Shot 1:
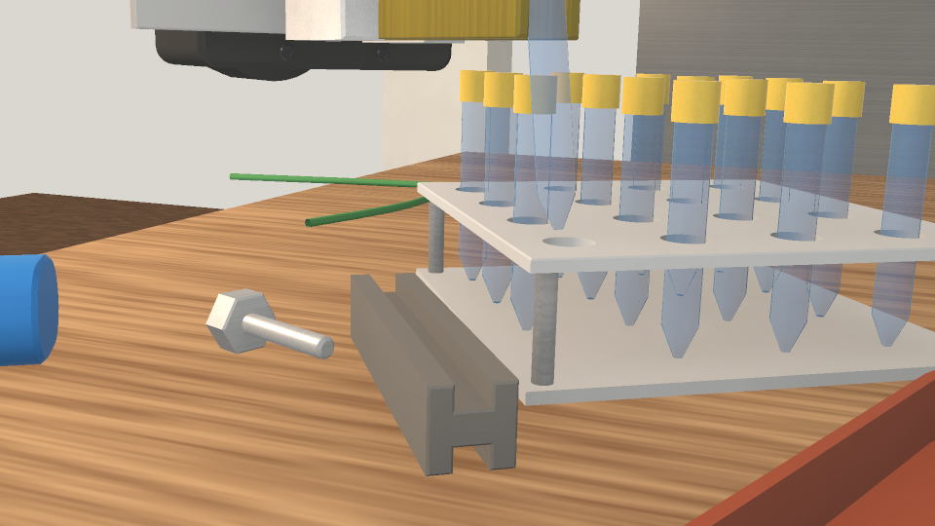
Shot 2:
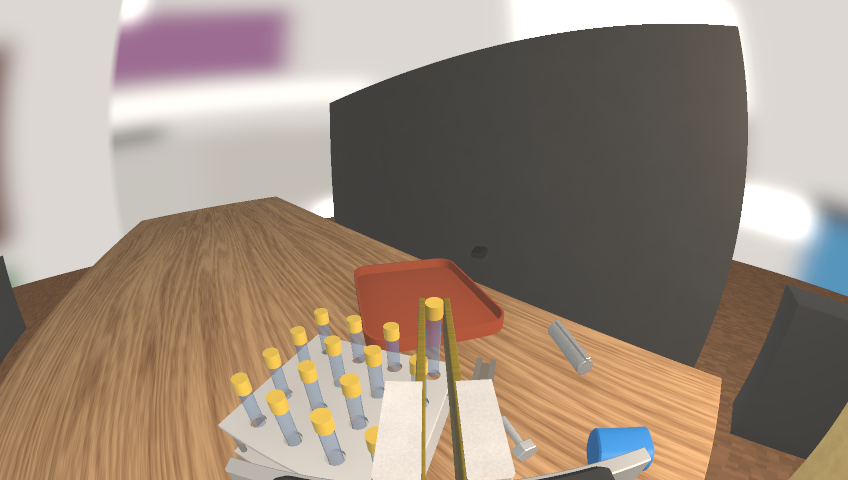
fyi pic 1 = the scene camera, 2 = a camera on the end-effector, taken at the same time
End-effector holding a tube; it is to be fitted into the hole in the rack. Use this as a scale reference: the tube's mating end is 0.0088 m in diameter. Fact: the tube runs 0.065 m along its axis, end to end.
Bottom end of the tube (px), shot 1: (558, 229)
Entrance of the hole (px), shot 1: (569, 241)
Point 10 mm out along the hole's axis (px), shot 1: (571, 197)
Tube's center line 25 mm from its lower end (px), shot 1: (552, 119)
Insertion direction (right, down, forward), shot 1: [-0.02, 0.98, 0.21]
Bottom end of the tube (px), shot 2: (432, 376)
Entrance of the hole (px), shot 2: (432, 374)
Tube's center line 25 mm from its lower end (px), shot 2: (432, 351)
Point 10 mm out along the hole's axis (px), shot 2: (432, 364)
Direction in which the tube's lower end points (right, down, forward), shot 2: [0.00, 0.91, 0.42]
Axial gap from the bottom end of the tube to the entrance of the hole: 2.2 mm
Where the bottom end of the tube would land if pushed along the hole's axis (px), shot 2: (432, 378)
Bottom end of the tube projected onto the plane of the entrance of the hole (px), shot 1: (557, 238)
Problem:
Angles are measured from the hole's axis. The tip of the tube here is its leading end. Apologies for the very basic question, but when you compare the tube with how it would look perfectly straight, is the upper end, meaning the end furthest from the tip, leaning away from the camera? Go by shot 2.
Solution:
No
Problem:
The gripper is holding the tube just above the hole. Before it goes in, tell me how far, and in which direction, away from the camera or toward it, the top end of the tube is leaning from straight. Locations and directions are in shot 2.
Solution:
8.6 degrees, toward the camera
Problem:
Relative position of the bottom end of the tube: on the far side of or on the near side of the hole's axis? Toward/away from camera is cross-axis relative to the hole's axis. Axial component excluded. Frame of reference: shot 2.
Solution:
Near side
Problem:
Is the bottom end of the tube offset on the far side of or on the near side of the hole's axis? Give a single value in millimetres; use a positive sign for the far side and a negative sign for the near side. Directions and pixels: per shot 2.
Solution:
-4.4
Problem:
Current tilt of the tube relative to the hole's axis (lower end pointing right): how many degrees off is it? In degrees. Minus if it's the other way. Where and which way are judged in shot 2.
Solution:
-0.9
